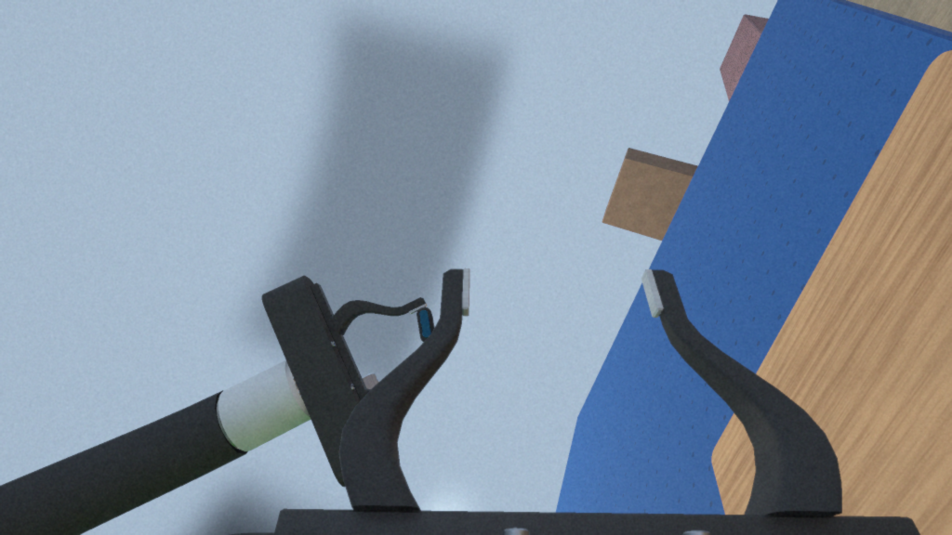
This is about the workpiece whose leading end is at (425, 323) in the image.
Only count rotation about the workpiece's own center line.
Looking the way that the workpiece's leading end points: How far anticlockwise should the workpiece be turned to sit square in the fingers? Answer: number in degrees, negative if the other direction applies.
-17
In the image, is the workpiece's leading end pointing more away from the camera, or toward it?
toward
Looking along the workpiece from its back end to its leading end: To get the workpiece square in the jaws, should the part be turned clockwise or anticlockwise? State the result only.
clockwise
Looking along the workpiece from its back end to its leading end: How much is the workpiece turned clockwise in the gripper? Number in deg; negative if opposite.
-17
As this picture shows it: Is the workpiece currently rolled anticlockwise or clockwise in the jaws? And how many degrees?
clockwise, 17°
